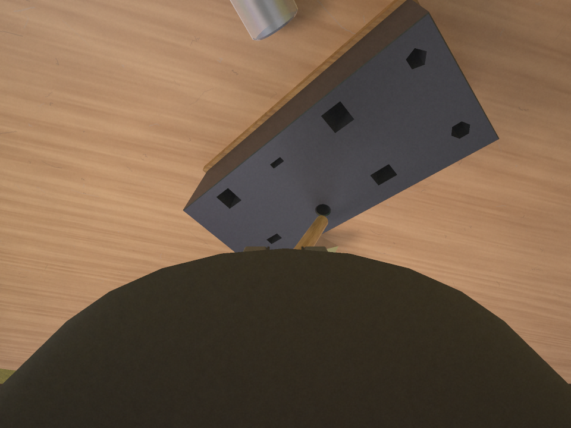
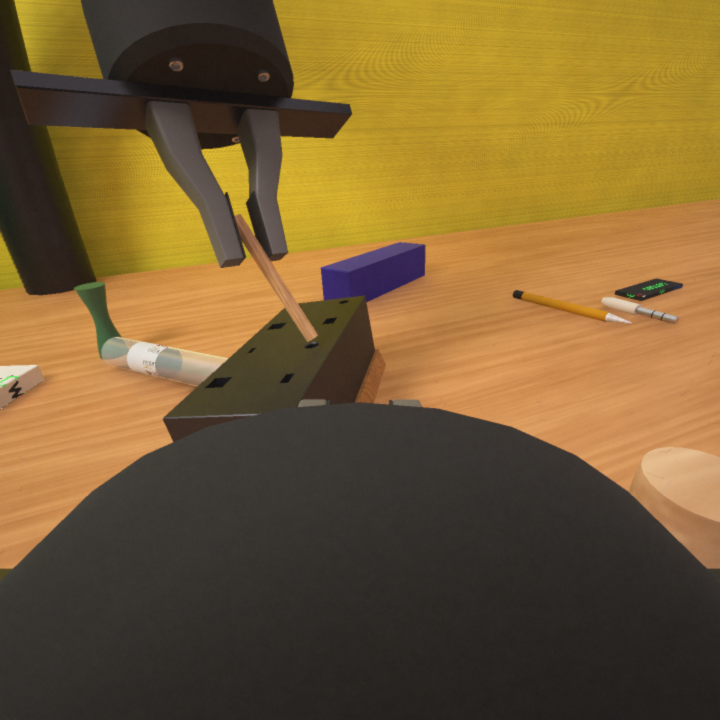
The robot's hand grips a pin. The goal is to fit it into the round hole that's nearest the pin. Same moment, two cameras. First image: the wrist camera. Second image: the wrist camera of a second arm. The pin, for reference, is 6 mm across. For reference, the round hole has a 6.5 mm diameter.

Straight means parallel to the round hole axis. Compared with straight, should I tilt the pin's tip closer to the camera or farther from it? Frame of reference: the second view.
Farther from the camera.
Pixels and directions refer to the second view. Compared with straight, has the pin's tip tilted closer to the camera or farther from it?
Closer to the camera.
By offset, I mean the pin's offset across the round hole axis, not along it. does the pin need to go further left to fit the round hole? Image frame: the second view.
yes
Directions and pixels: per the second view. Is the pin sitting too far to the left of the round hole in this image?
No
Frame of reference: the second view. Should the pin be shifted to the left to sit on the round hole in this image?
Yes
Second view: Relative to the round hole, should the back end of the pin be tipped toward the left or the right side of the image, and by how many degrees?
Toward the right side, 18 degrees
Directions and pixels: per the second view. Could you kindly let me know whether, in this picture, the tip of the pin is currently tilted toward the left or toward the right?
The tip is tilted toward the right.
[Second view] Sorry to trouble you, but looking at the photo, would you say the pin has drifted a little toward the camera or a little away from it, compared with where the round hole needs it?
toward
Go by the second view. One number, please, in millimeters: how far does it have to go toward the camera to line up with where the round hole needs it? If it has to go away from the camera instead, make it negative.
-3 mm
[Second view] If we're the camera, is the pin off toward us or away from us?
toward us
